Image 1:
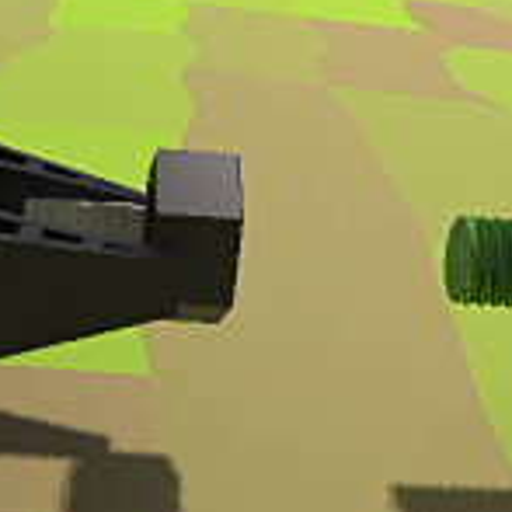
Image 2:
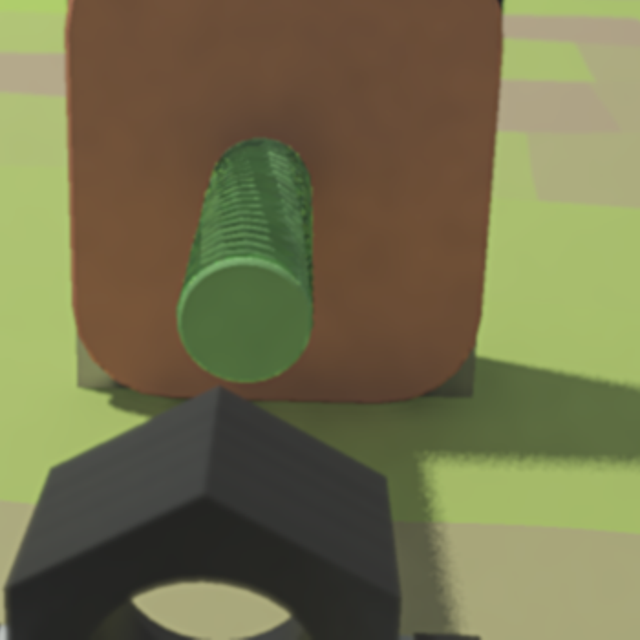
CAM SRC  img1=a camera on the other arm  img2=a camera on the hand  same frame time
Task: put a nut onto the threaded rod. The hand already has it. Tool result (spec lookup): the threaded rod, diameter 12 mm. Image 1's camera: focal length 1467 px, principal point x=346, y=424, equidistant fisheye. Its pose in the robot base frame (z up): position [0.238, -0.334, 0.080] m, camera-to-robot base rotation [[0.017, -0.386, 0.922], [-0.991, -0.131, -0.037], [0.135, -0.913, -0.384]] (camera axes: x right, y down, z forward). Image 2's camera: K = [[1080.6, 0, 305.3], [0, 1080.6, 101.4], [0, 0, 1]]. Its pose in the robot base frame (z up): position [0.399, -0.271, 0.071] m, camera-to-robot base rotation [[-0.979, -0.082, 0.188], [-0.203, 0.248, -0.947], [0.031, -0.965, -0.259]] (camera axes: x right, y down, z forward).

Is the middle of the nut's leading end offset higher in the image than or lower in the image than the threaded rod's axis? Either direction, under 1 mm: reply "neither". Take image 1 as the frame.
neither
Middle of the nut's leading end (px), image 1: x=229, y=240
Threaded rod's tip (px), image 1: x=456, y=259
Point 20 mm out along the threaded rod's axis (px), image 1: x=304, y=246
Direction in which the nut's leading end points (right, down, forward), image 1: [0.97, 0.05, 0.22]
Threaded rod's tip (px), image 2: x=244, y=323
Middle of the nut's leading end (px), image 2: x=218, y=552
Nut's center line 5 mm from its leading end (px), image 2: x=210, y=613
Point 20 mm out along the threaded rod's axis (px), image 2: x=228, y=459
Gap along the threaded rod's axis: 29.5 mm
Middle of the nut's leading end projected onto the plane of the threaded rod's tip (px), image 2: x=245, y=322
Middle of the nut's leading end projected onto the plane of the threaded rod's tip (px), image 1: x=456, y=258
